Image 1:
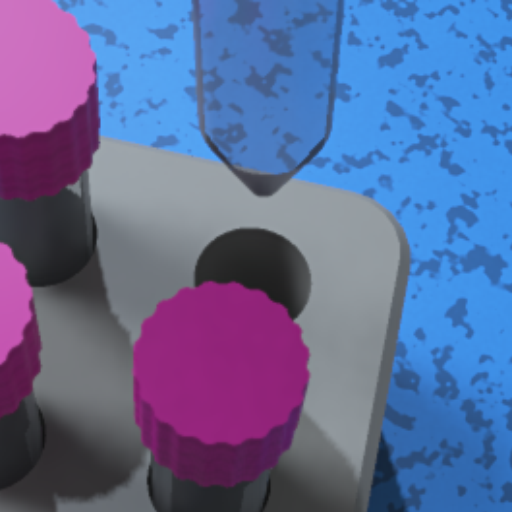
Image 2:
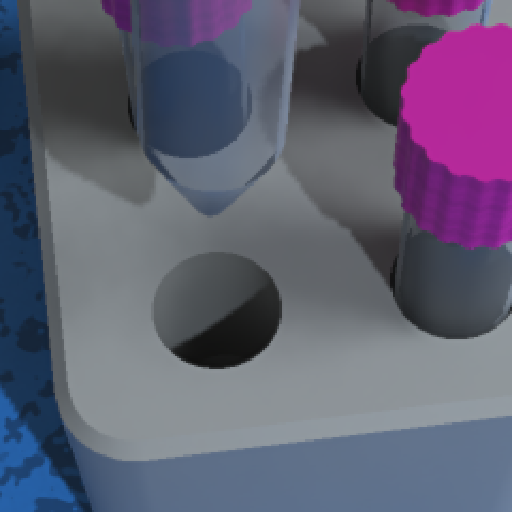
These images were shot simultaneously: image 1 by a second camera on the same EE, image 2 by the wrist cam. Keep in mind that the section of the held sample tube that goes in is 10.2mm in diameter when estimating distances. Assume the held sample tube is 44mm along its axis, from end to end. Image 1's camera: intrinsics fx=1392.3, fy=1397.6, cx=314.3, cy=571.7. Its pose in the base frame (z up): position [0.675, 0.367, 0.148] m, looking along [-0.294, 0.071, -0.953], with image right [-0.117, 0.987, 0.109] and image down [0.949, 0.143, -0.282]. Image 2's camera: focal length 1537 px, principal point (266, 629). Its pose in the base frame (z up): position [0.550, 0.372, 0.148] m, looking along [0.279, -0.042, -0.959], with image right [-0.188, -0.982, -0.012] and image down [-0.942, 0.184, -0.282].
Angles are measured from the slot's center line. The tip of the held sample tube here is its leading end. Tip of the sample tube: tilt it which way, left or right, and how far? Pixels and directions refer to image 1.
4° to the left

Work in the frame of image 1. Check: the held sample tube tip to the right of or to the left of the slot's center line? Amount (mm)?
left, 0.2 mm
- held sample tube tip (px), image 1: (263, 183)
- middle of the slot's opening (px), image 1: (253, 280)
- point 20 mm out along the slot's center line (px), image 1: (269, 158)
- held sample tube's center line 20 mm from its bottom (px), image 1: (267, 19)
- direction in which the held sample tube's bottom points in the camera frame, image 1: [-0.05, 0.29, 0.96]
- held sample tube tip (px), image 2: (210, 201)
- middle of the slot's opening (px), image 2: (217, 309)
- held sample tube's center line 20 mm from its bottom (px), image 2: (214, 20)
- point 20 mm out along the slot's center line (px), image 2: (205, 175)
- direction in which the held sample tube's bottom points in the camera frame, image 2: [-0.05, 0.29, 0.96]
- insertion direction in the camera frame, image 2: [0.01, 0.28, 0.96]
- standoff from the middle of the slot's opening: 16.4 mm
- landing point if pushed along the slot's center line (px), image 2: (219, 308)
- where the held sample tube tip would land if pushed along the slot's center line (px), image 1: (250, 280)
